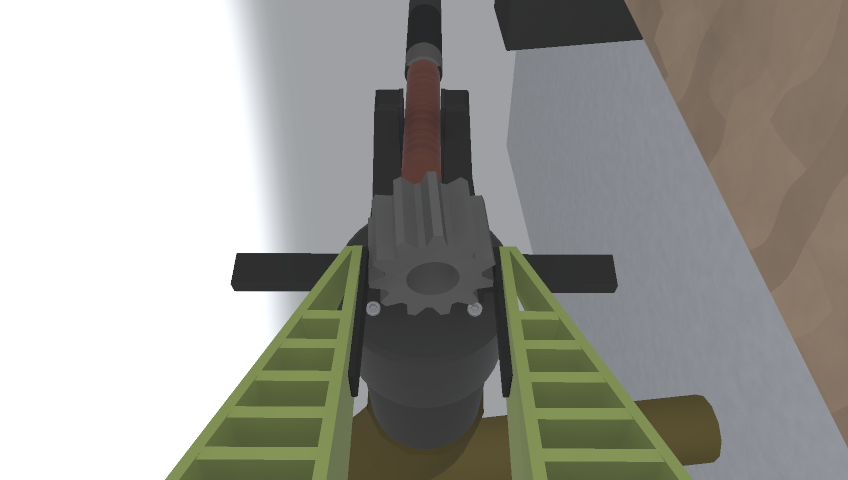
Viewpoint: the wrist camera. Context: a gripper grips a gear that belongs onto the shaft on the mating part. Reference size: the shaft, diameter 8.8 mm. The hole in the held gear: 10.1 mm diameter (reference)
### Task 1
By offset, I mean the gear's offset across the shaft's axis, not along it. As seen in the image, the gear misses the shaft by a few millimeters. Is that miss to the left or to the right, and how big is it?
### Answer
To the right, 1.4 mm
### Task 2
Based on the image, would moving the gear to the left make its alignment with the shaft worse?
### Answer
No
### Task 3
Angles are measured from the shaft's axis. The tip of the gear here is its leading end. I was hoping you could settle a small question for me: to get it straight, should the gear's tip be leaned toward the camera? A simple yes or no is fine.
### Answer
No
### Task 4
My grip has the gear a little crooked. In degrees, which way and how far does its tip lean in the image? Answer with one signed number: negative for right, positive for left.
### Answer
4°
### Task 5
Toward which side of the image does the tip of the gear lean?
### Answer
Left
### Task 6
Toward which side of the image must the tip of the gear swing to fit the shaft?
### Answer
Right
